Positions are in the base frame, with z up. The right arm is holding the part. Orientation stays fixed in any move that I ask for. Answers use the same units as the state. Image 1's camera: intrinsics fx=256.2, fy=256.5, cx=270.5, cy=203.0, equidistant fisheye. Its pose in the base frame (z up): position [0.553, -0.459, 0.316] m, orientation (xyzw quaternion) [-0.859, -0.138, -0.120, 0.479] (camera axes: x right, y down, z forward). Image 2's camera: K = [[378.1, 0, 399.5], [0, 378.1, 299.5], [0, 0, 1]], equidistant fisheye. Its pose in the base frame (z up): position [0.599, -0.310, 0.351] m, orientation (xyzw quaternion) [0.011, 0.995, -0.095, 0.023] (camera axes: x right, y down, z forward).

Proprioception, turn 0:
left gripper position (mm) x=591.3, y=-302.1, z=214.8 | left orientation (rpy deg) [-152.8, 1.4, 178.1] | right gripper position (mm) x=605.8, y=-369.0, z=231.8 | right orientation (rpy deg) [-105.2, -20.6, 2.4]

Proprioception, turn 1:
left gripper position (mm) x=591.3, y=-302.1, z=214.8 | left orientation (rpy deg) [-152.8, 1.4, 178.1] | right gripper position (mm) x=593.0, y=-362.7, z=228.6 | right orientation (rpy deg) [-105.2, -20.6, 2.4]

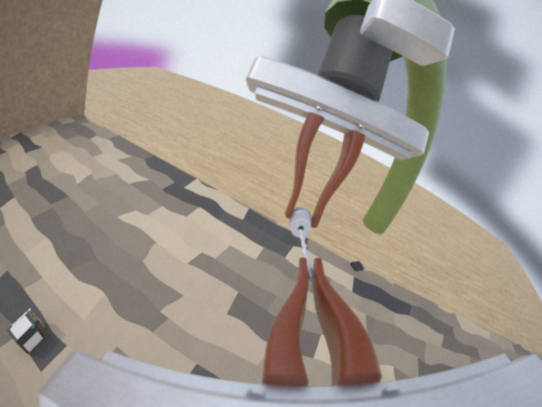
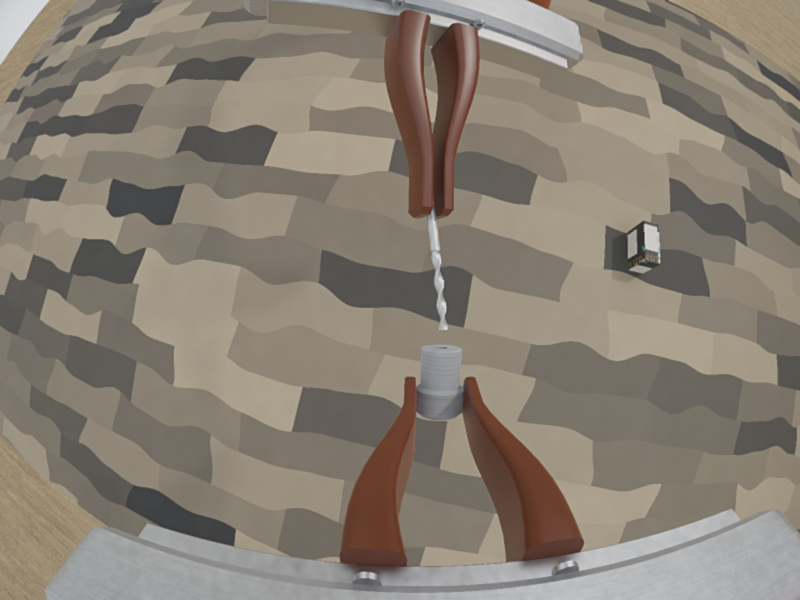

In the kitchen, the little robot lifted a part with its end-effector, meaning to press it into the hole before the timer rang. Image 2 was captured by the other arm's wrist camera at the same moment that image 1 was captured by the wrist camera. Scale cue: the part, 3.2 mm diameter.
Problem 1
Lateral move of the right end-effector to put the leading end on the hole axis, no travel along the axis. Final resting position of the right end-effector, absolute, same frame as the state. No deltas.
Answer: x=593.4, y=-363.0, z=227.6

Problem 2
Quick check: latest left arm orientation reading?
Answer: [-152.8, 1.4, 178.1]

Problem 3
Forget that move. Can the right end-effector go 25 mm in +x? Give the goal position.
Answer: x=618.0, y=-362.7, z=228.6
